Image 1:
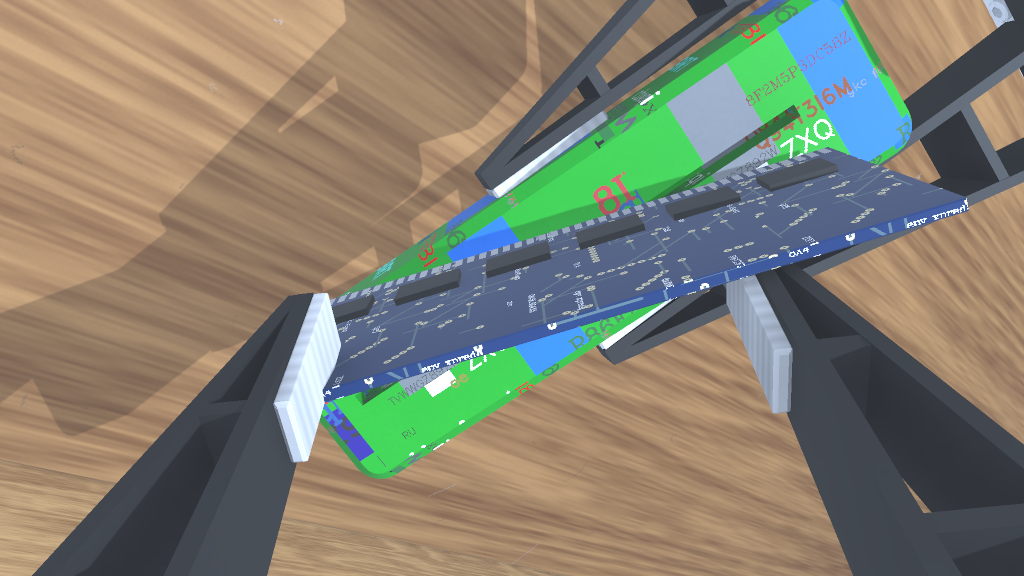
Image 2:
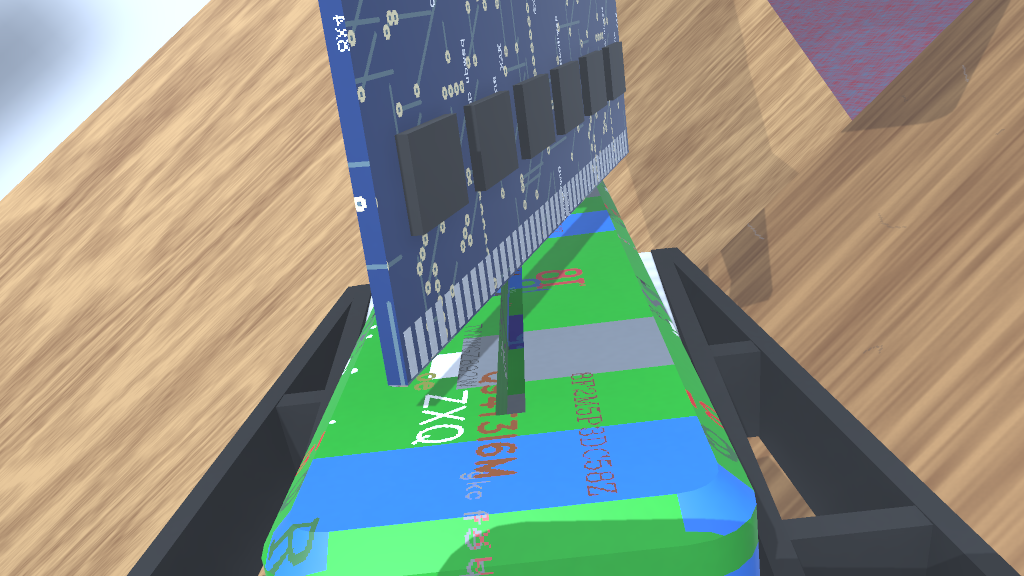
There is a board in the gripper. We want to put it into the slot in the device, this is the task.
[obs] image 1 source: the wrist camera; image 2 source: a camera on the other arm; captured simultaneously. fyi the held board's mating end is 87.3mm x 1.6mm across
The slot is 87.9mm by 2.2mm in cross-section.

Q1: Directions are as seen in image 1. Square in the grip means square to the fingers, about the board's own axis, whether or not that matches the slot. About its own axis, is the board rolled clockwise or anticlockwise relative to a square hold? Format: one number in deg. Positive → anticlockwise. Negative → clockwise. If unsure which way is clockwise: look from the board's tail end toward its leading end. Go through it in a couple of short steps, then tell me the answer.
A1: Across its leading end, its midline runs from (324, 306) to (815, 155)
Square in the fingers, that would run from (311, 262) to (821, 201)
So it's rolled about 10° anticlockwise
Answer: 10
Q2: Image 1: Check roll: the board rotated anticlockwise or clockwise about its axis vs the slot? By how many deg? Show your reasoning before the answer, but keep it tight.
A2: Across its leading end, its midline runs from (324, 306) to (815, 155)
Matched to the slot, that would run from (360, 369) to (787, 83)
So it's rolled about 17° clockwise
Answer: Clockwise, 17°
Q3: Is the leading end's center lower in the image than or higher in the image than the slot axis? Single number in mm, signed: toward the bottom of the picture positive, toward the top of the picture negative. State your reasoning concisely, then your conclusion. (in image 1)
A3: Leading end at (564, 232), slot at (568, 261)
Gap along the axis ≈ 3.1 mm
Pushed straight in, it lands at (563, 228)
Its miss has a component of 33.4 px toward the top of the picture
Scale that way ≈ 5.86 px/mm
Offset = 33.4 / 5.86 = 5.7 mm
Answer: -5.7
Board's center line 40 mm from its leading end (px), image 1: (584, 304)
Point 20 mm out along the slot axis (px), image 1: (577, 295)
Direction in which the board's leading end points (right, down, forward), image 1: [0.00, -0.27, 0.96]
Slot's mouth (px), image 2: (512, 252)
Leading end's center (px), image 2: (553, 226)
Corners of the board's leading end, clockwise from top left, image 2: (616, 156), (626, 156), (420, 375), (400, 375)
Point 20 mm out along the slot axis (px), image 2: (489, 81)
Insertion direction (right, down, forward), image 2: [0.13, 0.95, 0.30]
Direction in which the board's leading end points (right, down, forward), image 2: [0.13, 0.95, 0.30]
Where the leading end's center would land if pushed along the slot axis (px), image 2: (556, 253)
